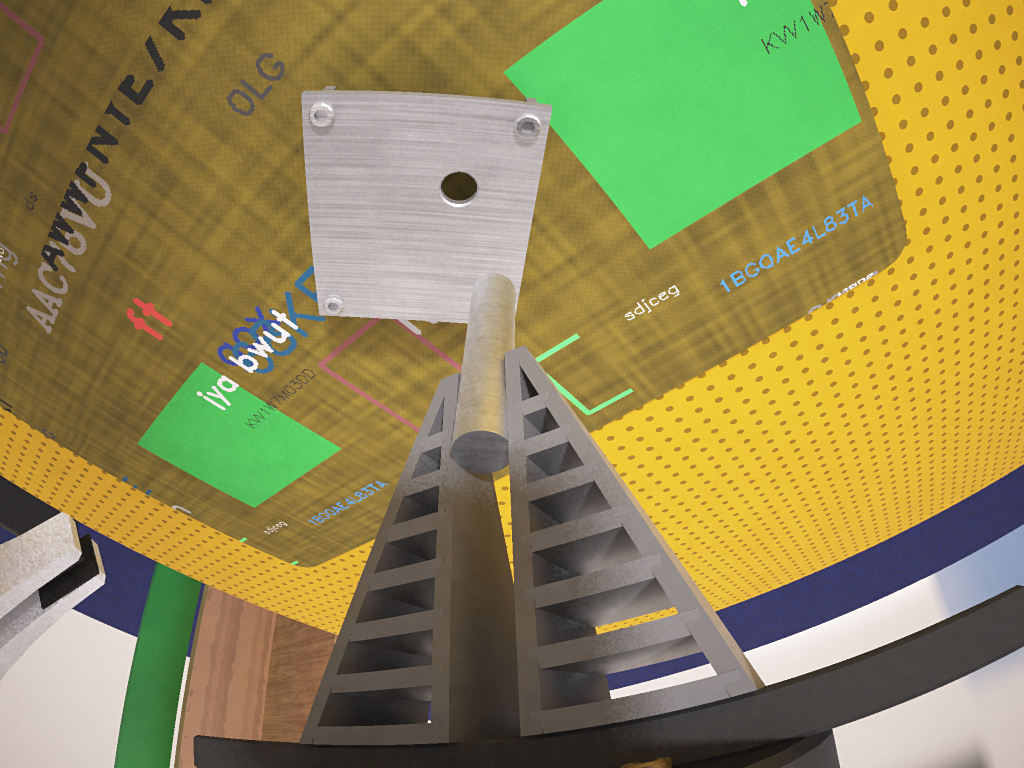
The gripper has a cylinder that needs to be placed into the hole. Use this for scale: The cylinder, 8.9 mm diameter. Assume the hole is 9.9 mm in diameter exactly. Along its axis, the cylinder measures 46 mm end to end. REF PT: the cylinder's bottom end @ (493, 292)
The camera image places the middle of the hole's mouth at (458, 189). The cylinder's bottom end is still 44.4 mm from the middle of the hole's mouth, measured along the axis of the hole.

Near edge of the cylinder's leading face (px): (494, 273)
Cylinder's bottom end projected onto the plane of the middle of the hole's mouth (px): (490, 195)
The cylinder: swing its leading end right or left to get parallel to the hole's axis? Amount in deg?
Left, 4 degrees
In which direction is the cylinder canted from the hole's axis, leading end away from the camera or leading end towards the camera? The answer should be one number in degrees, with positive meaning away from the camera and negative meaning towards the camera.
7
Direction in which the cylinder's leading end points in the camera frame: [0.01, -0.63, 0.77]
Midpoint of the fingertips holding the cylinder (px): (490, 372)
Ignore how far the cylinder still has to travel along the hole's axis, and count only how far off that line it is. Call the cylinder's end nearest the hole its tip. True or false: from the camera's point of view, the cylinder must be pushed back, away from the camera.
False
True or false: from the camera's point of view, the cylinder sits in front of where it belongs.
False
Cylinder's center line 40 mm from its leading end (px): (484, 425)
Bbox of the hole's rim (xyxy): [440, 173, 477, 205]
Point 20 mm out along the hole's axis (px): (456, 225)
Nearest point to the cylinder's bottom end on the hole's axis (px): (452, 285)
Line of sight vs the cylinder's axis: 30 degrees
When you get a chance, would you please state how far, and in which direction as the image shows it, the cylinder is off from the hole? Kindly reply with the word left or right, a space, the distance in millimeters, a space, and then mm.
right 9 mm
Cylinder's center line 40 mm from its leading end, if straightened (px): (500, 446)
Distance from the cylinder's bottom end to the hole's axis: 9 mm
